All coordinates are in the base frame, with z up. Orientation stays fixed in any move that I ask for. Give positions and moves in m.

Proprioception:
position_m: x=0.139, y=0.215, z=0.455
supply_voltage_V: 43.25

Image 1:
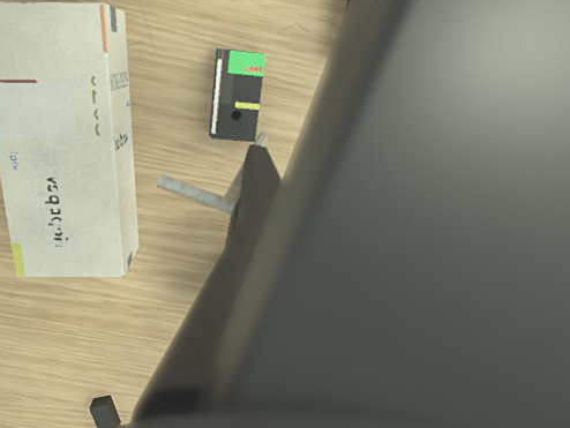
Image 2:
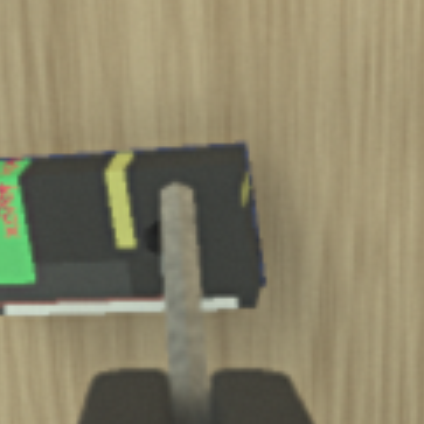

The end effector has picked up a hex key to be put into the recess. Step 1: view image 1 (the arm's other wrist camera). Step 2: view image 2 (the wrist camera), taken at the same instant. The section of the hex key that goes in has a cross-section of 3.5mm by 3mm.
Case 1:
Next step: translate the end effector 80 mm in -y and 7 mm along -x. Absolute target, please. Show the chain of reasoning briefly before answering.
Now at x=0.139, y=0.215, z=0.455
Move by x=-0.007, y=-0.080, z=0.000
x: 0.139 - 0.007 = 0.132
y: 0.215 - 0.080 = 0.135
z: 0.455 + 0.000 = 0.455
=> x=0.132, y=0.135, z=0.455
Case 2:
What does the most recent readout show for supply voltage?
43.25 V
